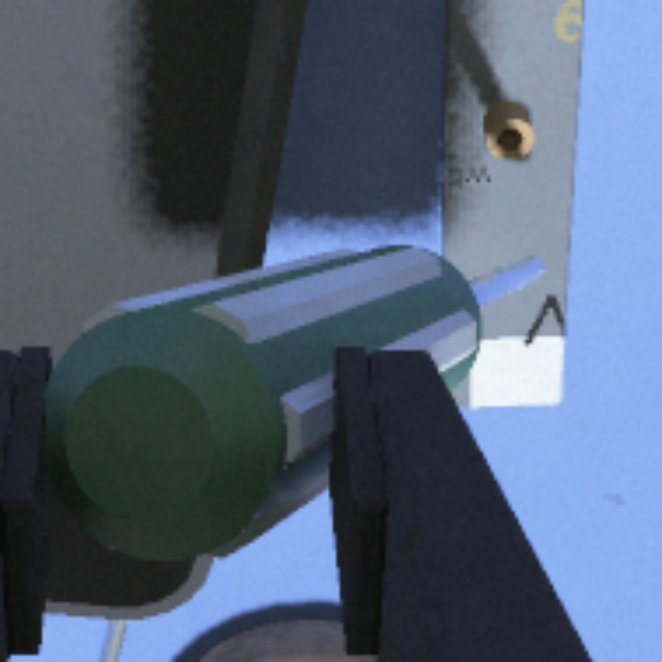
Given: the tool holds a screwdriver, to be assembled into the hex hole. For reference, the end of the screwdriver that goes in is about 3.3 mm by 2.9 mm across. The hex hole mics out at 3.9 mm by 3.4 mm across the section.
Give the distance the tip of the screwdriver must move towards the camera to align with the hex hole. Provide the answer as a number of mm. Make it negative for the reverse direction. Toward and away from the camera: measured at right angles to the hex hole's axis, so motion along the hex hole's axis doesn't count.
7
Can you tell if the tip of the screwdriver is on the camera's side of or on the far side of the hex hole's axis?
far side
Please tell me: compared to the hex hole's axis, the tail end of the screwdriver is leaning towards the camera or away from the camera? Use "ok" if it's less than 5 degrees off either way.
towards
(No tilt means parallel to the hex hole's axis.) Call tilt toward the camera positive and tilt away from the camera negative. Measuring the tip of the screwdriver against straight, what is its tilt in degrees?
-33°
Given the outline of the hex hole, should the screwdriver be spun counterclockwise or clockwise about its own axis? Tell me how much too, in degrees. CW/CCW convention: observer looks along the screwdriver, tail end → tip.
Can't tell exactly from this view: probably between 24 degrees clockwise and 17 degrees counterclockwise. I'd look again from closer, or from another side.
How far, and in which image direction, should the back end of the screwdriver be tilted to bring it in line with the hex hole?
9° to the right
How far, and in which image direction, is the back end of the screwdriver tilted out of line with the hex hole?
9° to the left
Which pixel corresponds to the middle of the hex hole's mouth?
(510,139)
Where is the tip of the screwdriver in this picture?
(533,267)
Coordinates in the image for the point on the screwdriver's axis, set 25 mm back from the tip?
(501,281)
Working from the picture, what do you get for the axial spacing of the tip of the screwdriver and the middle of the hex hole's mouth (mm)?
22
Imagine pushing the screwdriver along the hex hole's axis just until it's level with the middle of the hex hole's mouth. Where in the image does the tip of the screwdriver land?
(511,181)
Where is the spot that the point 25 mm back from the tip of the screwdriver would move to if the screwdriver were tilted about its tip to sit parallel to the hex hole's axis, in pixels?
(561,381)
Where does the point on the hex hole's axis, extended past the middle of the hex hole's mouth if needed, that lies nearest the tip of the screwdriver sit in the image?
(532,224)
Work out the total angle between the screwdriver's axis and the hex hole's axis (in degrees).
34
